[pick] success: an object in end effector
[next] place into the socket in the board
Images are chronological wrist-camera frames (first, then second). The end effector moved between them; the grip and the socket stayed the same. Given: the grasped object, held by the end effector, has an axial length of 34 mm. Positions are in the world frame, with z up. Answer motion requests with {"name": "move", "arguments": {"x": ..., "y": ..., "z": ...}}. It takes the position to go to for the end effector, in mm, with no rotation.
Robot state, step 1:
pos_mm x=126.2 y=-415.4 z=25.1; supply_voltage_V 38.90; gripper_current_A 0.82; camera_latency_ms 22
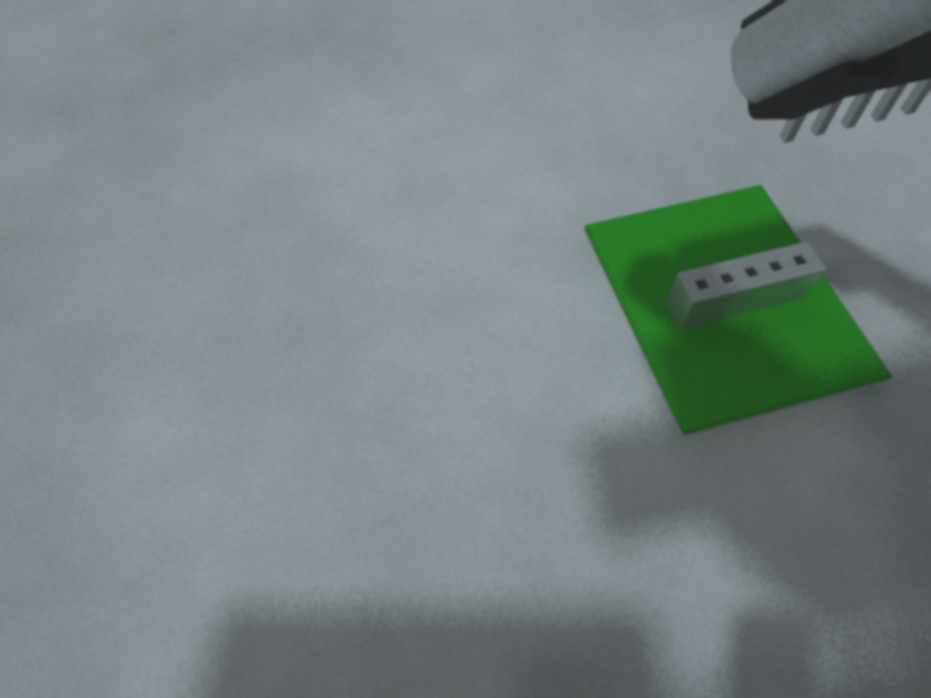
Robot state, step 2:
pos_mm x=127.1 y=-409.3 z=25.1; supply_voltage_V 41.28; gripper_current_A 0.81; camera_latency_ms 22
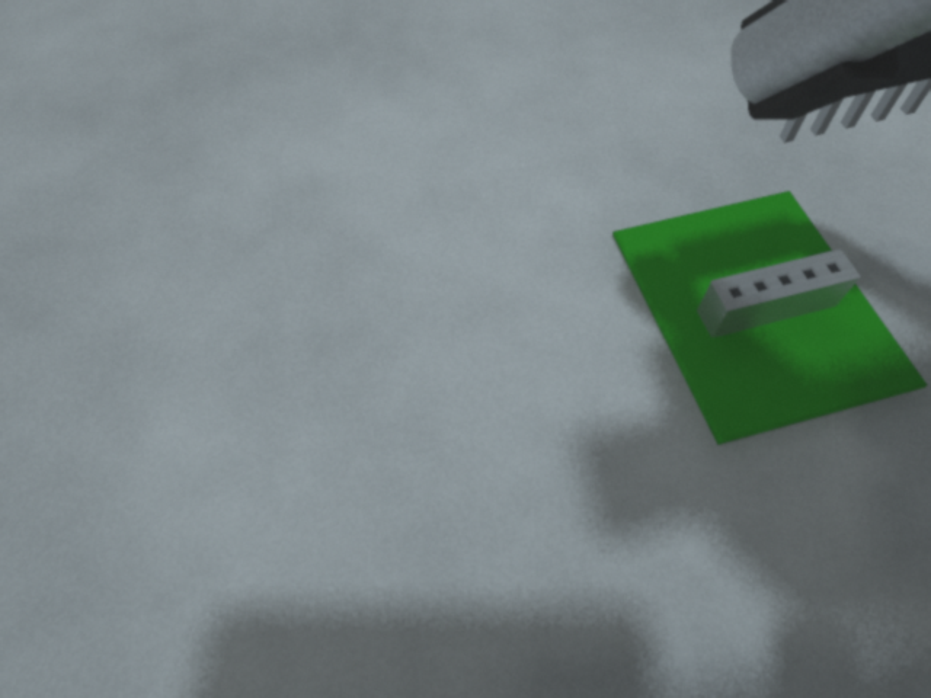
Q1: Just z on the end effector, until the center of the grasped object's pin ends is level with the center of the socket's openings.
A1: {"name": "move", "arguments": {"x": 127.1, "y": -409.3, "z": -6.4}}
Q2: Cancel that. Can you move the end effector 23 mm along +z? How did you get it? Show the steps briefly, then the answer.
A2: Now at x=127.1 y=-409.3 z=25.1
Move by x=0.0 y=0.0 z=23.0
x: 127.1 + 0.0 = 127.1
y: -409.3 + 0.0 = -409.3
z: 25.1 + 23.0 = 48.1
So: {"name": "move", "arguments": {"x": 127.1, "y": -409.3, "z": 48.1}}
